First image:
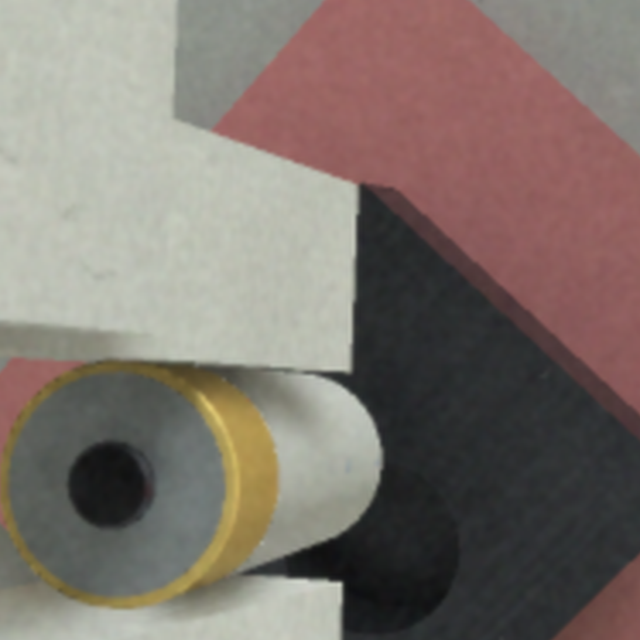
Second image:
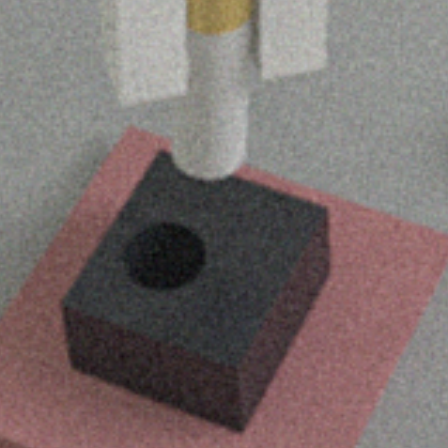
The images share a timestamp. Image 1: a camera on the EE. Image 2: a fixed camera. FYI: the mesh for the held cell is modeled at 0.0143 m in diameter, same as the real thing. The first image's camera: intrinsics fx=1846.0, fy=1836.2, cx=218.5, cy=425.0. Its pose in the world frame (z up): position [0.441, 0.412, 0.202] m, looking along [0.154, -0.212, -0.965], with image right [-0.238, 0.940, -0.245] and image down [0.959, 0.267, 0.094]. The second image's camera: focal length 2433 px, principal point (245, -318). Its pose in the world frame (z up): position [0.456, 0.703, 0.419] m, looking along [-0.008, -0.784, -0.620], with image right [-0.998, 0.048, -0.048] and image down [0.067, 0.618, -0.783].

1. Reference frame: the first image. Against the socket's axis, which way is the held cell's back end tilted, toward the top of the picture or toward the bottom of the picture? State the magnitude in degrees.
5° up
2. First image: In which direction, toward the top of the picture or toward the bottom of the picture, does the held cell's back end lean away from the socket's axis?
up
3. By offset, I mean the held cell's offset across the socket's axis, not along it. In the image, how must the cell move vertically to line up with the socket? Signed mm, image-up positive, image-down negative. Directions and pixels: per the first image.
-11 mm
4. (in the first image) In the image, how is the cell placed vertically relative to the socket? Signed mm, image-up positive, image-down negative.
+11 mm
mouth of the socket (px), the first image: (370, 547)
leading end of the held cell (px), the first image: (296, 459)
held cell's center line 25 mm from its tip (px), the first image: (223, 469)
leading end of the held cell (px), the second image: (208, 152)
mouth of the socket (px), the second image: (164, 256)
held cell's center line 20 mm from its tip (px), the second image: (210, 80)
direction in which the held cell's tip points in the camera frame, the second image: [-0.03, 0.80, 0.60]
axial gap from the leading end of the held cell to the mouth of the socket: 25 mm
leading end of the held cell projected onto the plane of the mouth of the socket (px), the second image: (215, 233)
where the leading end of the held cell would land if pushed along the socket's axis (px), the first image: (349, 430)
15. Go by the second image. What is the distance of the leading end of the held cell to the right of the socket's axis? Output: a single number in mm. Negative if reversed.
11
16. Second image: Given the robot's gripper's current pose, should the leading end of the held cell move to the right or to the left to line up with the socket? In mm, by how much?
11 mm left
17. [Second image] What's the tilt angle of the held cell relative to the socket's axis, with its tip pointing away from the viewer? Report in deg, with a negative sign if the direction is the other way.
-1
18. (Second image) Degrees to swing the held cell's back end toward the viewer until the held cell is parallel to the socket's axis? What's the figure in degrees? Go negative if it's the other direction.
1
